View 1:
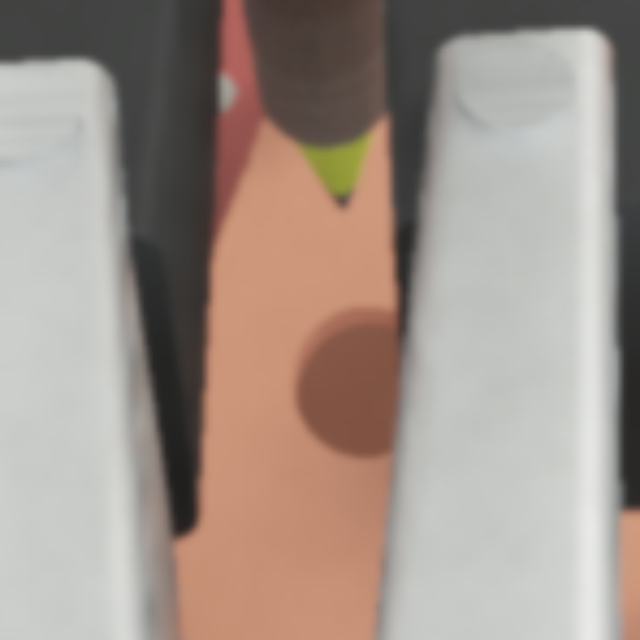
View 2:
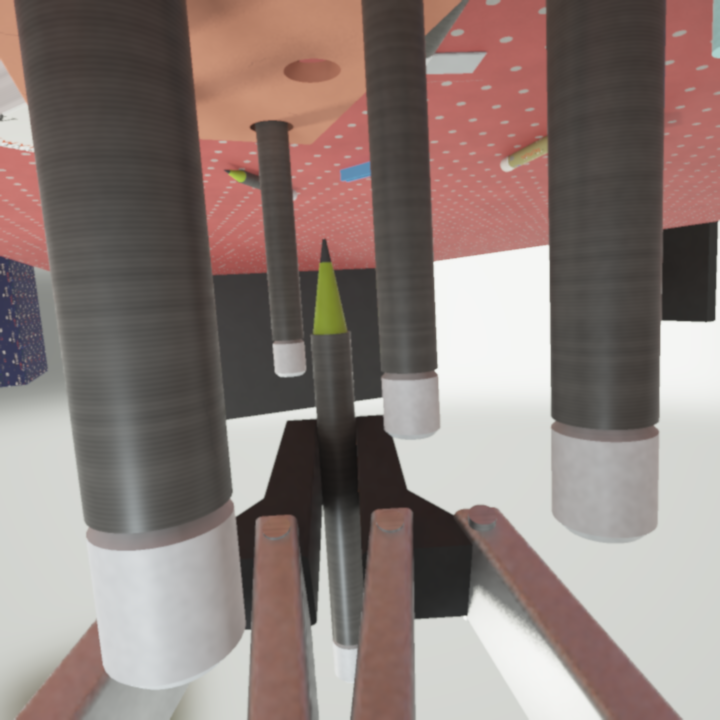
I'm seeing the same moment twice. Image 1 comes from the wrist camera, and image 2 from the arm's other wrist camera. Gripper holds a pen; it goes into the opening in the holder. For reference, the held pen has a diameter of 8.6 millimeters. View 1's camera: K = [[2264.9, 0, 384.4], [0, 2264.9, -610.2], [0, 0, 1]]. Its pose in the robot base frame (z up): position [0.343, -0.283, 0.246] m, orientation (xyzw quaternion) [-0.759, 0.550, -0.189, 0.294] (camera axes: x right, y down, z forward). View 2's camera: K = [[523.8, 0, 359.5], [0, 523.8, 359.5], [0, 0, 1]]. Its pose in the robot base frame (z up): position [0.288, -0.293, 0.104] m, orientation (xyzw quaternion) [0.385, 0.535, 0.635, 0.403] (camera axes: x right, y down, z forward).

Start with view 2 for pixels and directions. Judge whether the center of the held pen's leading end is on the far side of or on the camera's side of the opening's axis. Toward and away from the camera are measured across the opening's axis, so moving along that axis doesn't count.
far side

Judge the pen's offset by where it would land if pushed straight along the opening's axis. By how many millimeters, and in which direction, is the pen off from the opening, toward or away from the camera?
1 mm away from the camera

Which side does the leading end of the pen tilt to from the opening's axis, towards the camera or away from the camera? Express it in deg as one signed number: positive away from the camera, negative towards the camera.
0
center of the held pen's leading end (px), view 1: (343, 204)
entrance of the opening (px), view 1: (365, 380)
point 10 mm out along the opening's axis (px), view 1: (360, 337)
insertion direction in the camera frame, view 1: [0.04, 0.65, 0.76]
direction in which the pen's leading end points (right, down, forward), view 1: [0.04, 0.65, 0.76]
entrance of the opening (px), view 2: (312, 71)
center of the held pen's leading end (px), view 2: (324, 238)
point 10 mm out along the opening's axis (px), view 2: (315, 123)
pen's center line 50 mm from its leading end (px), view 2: (339, 466)
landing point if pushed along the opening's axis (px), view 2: (313, 74)
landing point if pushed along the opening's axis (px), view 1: (364, 361)
